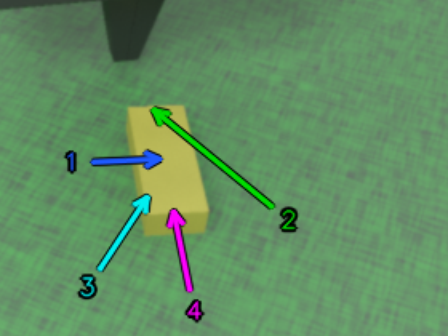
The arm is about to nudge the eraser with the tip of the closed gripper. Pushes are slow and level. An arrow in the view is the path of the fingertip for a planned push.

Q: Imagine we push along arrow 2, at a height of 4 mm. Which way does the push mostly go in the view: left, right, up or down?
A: left

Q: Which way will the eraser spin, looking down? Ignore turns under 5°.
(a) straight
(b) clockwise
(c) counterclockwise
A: c
